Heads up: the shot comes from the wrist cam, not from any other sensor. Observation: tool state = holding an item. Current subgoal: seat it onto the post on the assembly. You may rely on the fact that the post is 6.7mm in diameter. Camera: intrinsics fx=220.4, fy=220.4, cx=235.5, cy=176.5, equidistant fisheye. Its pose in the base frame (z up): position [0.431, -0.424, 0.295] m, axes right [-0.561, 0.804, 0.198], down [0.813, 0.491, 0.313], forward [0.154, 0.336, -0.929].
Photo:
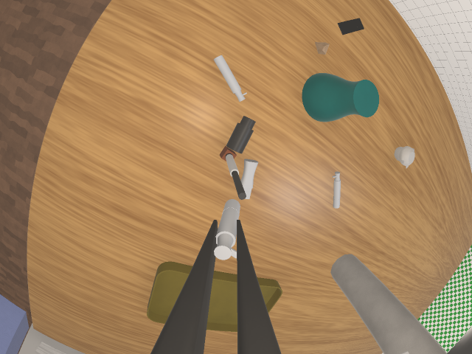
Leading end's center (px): (232, 206)
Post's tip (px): (242, 196)
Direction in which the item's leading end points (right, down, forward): [0.07, -0.26, 0.96]
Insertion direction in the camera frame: [-0.14, -0.40, 0.91]
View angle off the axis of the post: 30 degrees
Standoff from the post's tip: 11 mm
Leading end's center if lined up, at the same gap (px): (244, 202)
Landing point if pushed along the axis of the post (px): (231, 199)
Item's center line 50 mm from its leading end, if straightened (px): (242, 247)
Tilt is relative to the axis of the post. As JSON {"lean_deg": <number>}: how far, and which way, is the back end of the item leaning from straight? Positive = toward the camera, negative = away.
{"lean_deg": 11}
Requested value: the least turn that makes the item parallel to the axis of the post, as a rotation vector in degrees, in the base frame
[-14, 0, 2]
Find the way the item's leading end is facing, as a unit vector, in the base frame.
[-0.10, 0.25, -0.96]
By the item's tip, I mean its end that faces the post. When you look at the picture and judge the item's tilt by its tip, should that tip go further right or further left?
The tip should go further left.
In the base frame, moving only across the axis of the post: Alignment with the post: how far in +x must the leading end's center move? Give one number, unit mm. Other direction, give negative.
-8
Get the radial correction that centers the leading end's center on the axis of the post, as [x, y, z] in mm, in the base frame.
[-7.8, 6.4, 0.9]
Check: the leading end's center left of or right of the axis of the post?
Left
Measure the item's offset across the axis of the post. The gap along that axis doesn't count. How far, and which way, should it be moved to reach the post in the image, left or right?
10 mm right
